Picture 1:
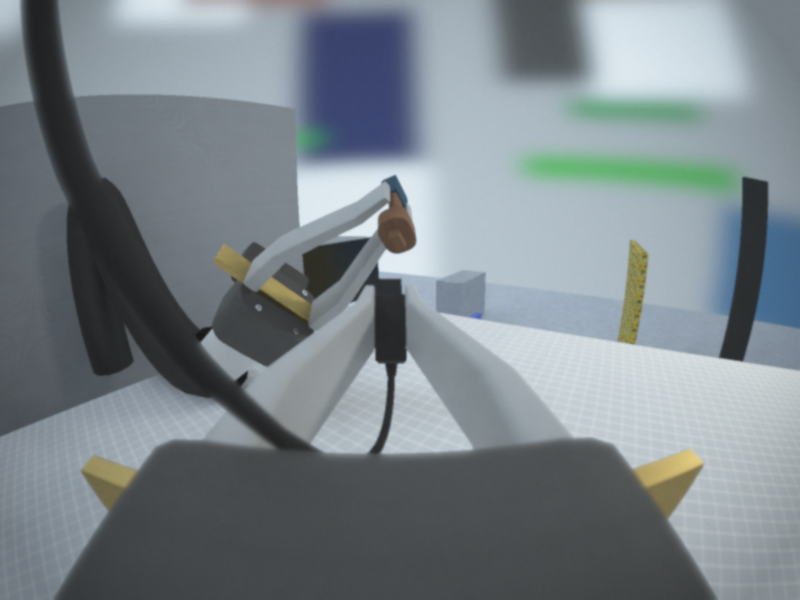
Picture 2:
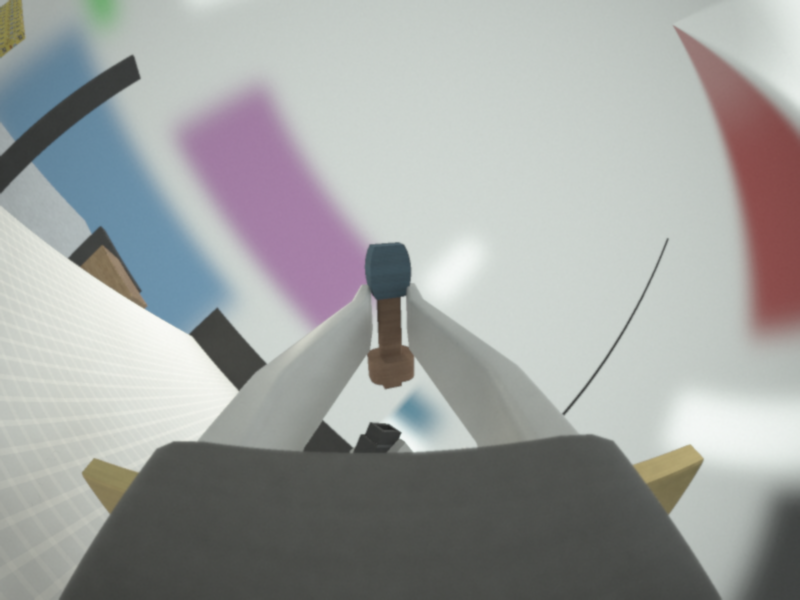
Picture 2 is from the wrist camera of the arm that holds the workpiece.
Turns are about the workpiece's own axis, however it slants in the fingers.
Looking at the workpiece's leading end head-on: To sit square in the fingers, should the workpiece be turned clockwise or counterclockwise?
Counterclockwise

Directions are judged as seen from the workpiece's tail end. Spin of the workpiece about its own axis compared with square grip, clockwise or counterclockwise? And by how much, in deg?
17 degrees counterclockwise

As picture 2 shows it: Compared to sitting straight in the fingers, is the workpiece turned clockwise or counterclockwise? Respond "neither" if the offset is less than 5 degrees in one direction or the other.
Counterclockwise

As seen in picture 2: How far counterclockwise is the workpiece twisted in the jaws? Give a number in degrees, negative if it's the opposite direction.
17
